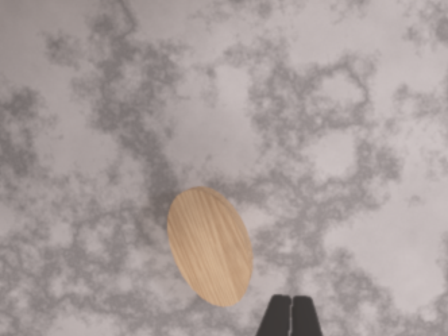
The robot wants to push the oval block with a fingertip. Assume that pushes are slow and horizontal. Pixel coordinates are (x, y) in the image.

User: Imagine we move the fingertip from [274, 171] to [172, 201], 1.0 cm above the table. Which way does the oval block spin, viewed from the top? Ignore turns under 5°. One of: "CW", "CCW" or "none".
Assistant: CCW

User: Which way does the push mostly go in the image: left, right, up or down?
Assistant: left
